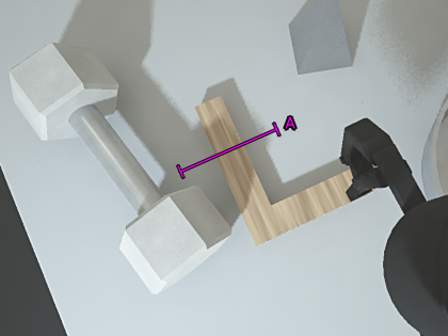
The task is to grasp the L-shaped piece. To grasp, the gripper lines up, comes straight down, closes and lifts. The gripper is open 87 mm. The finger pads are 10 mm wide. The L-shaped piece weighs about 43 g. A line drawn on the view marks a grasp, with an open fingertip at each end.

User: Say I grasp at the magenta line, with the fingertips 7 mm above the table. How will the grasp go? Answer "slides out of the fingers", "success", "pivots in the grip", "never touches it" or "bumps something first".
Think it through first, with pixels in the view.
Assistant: Open fingertips: (180, 171) and (276, 129)
Way in: clear.
The fingers overlap it by 7 mm from their tips.
Width at the pads: 23 mm
Once gripped, the pads press on it head-on.
Weight: about 43 g
Center of mass: (271, 181), 43 mm horizontally from the middle of where it's gripped
The pads can hold that.
Answer: success
